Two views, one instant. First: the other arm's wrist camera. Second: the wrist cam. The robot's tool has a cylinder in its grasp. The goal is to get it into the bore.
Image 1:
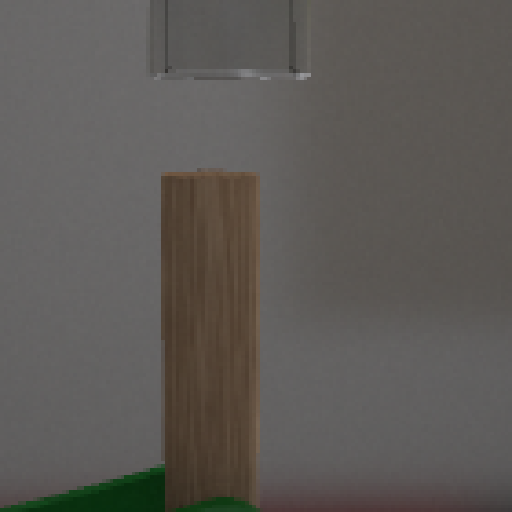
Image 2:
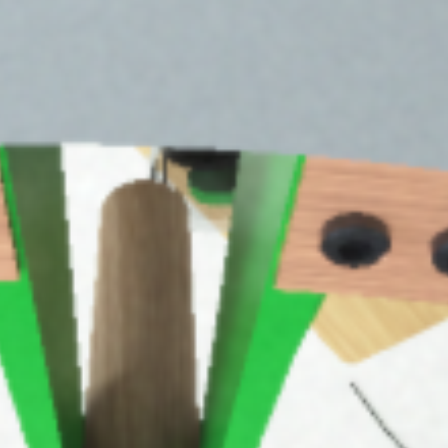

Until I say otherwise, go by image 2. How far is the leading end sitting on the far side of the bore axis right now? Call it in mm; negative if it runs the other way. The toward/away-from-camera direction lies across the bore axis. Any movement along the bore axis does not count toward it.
-2.6

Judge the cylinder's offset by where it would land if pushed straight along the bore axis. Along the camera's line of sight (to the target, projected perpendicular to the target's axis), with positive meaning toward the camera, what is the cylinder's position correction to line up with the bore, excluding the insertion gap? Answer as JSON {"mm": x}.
{"mm": -2.6}

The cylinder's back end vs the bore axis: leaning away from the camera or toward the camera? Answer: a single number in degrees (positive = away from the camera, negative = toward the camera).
0

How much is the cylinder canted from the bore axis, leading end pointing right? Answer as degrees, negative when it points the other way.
-1
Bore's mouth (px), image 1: [230, 77]
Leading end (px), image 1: [209, 173]
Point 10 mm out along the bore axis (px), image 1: [230, 135]
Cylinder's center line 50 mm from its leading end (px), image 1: [210, 426]
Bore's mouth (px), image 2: [212, 184]
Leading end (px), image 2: [144, 216]
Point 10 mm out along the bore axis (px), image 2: [213, 207]
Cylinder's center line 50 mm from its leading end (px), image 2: [142, 377]
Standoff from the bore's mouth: 17.6 mm
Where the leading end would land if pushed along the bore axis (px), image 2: [146, 174]
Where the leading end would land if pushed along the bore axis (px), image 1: [209, 80]

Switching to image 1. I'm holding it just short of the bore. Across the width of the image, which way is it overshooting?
To the left.

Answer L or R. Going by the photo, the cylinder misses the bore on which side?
L
